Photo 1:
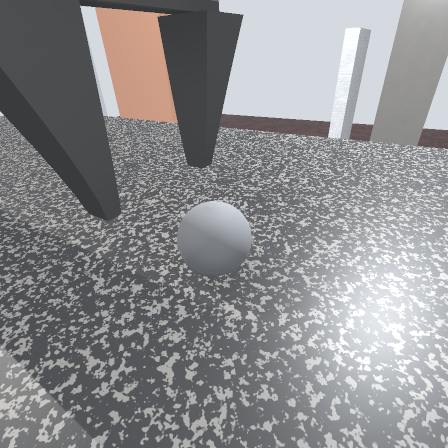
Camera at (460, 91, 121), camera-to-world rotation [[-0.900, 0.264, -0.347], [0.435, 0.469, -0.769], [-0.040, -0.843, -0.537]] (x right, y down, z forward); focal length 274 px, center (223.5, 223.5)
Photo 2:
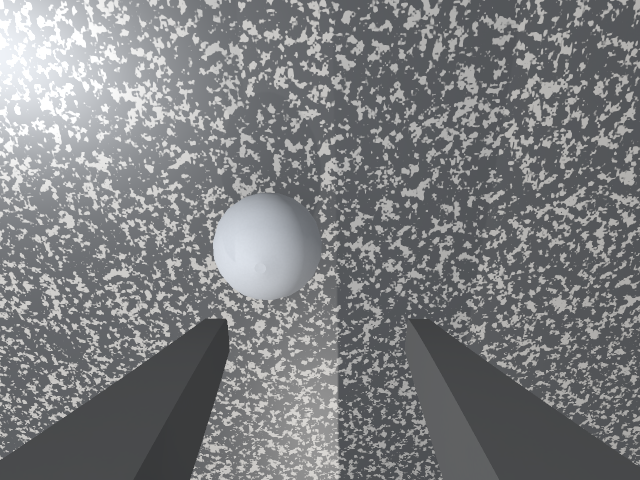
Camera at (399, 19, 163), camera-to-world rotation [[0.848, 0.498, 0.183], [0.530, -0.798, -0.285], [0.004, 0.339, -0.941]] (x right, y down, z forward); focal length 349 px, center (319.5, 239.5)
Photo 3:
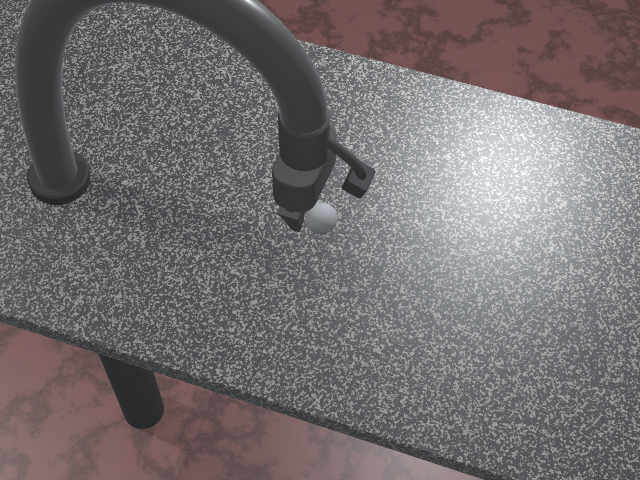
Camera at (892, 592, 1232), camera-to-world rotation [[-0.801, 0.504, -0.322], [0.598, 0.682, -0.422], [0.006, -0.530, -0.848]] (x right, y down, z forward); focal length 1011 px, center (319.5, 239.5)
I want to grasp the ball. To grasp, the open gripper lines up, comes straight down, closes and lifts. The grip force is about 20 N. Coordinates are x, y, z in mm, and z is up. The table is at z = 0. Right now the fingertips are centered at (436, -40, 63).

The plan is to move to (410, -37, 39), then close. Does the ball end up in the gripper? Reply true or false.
false

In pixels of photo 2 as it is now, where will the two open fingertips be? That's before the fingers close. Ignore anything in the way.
(187, 261) and (342, 262)

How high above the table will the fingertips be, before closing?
39 mm

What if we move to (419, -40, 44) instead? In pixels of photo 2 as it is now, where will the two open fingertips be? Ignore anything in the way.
(200, 285) and (359, 285)

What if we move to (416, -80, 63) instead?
(129, 389) and (296, 389)
